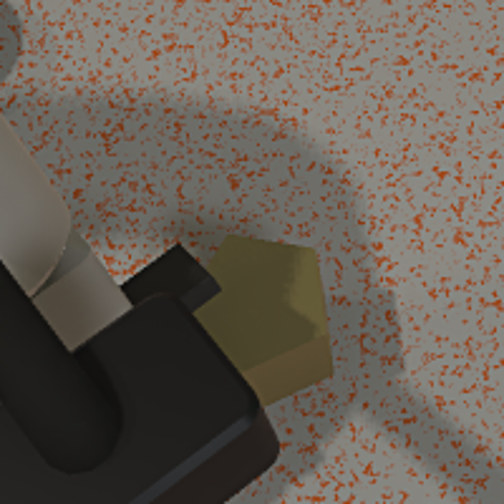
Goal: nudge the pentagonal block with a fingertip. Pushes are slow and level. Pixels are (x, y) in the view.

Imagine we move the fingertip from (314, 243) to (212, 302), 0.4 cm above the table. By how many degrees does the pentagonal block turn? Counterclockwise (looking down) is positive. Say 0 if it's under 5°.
33
